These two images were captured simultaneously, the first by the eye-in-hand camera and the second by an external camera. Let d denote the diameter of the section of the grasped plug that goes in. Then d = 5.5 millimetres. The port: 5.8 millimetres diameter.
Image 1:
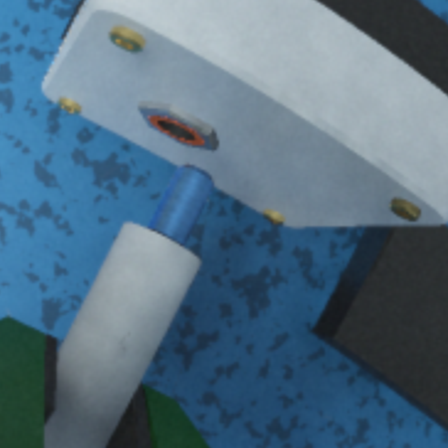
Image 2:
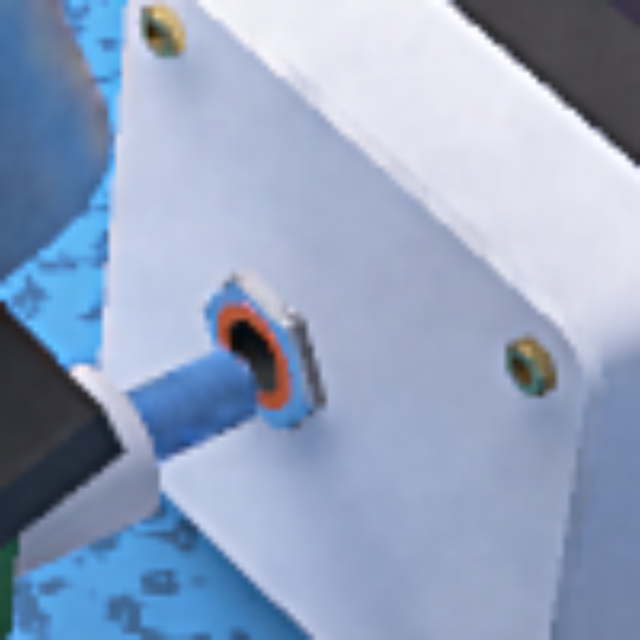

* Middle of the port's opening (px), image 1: x=176, y=130
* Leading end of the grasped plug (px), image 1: x=198, y=171
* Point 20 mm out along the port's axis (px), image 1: x=115, y=258
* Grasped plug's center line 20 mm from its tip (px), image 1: x=131, y=303
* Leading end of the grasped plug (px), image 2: x=242, y=380
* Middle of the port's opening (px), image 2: x=254, y=356
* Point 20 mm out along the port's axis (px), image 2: x=22, y=471
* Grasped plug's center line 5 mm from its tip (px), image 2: x=183, y=408
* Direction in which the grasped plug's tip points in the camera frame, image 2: [0.88, -0.38, 0.29]
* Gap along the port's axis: 4.6 mm
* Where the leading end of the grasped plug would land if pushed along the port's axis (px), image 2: x=296, y=354
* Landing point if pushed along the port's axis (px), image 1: x=212, y=141

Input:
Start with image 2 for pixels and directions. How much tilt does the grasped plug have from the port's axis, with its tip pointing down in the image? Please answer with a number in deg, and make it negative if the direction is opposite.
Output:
1

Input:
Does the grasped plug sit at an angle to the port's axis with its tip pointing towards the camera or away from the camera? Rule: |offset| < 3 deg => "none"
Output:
none

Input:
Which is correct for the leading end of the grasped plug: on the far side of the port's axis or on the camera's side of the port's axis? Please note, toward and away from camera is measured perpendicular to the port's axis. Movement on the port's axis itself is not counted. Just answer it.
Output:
Camera's side

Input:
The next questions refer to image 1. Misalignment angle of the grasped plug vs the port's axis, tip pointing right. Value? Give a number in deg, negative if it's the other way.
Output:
2

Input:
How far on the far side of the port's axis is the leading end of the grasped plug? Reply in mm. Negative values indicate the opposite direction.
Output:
-2.7

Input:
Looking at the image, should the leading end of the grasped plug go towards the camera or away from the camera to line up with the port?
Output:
Away
